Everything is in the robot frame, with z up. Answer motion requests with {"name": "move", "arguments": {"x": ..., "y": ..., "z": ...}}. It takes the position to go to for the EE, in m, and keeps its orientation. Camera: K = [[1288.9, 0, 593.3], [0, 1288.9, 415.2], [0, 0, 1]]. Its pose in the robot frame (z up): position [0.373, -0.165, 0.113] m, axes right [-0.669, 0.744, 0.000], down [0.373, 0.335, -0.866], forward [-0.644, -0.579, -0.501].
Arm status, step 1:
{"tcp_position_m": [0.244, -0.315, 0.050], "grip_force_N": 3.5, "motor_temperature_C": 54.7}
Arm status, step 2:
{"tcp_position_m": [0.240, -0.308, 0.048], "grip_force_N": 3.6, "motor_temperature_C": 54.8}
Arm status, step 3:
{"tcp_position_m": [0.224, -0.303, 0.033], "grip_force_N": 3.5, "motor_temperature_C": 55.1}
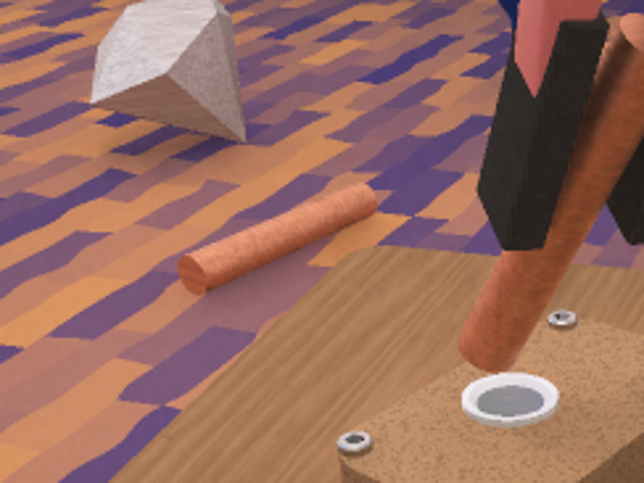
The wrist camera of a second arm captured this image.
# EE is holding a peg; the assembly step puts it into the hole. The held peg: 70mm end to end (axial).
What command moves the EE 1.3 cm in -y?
{"name": "move", "arguments": {"x": 0.224, "y": -0.316, "z": 0.033}}
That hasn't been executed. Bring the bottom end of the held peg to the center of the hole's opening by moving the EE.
{"name": "move", "arguments": {"x": 0.218, "y": -0.304, "z": 0.020}}
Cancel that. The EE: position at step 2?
[0.240, -0.308, 0.048]
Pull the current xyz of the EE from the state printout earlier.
[0.224, -0.303, 0.033]
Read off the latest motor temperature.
55.1 C
